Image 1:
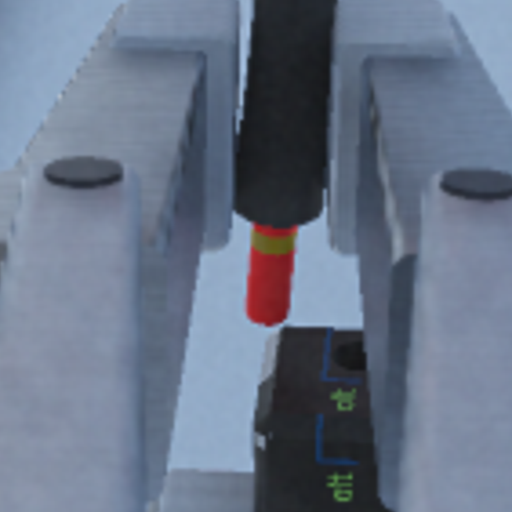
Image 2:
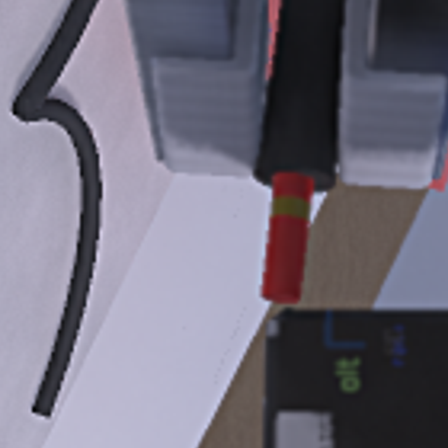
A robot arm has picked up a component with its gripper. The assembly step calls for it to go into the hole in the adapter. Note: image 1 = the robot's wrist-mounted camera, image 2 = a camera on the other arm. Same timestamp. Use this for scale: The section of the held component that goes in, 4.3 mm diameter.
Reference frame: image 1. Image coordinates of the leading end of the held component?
(266, 313)
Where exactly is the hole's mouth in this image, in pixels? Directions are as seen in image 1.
(357, 356)
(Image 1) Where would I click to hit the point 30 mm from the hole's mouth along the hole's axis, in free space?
(361, 79)
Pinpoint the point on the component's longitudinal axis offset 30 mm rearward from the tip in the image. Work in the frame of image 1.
(291, 39)
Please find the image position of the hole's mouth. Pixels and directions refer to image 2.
(363, 335)
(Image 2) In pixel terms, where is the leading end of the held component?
(280, 298)
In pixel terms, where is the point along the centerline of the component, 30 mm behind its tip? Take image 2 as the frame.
(312, 23)
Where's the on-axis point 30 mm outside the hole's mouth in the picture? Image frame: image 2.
(369, 59)
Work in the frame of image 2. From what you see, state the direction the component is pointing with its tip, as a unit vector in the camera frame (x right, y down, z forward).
[-0.11, 0.99, -0.06]
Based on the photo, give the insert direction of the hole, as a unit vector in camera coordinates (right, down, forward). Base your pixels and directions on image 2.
[-0.02, 0.99, -0.10]
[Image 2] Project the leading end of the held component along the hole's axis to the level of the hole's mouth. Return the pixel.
(279, 336)
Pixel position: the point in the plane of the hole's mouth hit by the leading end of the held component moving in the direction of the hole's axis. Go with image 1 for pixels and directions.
(267, 347)
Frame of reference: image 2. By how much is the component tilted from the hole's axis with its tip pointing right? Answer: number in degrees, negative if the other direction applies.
-5
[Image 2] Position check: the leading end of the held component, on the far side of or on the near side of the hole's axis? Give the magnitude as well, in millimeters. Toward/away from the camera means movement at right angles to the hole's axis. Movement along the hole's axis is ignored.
Far side, 1.4 mm
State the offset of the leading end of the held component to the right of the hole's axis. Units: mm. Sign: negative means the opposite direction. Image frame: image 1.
-8.8
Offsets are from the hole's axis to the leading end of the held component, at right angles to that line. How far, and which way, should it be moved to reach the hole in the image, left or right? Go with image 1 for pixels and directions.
8.8 mm right
